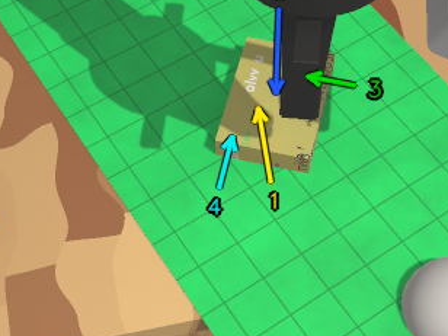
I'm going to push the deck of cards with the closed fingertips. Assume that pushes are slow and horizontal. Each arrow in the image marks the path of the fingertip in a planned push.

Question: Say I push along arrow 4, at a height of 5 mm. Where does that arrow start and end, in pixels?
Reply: From (219, 187) to (232, 137)

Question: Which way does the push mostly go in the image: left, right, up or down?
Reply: up

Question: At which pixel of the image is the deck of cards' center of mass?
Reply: (277, 103)

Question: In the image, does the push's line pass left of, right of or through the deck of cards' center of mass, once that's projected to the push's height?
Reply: Left of it

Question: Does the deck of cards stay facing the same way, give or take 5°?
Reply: No.
